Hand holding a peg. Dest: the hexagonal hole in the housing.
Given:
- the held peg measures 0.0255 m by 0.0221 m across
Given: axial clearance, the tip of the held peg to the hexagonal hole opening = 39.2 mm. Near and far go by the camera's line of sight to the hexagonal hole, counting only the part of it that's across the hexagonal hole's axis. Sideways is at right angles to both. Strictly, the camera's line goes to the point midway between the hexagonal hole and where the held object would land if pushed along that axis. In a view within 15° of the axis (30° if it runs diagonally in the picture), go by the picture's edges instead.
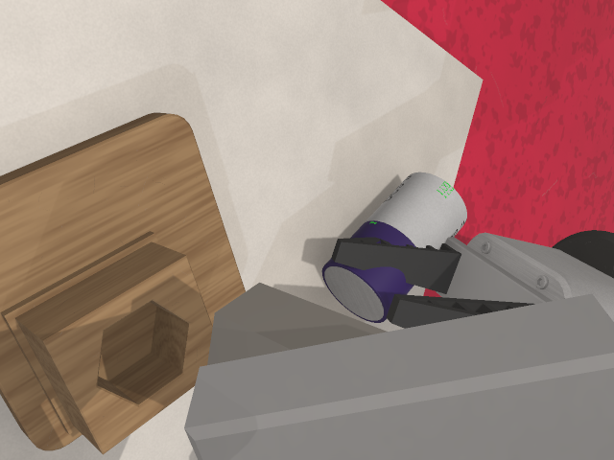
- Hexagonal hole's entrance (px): [146, 353]
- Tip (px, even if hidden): [248, 335]
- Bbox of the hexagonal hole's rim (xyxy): [98, 303, 189, 403]
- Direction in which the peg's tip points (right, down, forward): [-0.68, -0.18, 0.71]
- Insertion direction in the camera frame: [-0.68, -0.18, 0.71]
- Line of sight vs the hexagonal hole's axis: 36°
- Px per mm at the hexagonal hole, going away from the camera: 3.0
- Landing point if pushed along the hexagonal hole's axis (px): [159, 292]
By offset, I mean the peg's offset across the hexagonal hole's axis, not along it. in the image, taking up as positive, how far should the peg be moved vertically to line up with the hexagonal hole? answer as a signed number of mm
-15.7 mm
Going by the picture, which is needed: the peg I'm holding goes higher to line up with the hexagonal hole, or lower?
lower
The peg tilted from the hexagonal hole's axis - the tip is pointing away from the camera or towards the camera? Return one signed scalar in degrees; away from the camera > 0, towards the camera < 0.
0
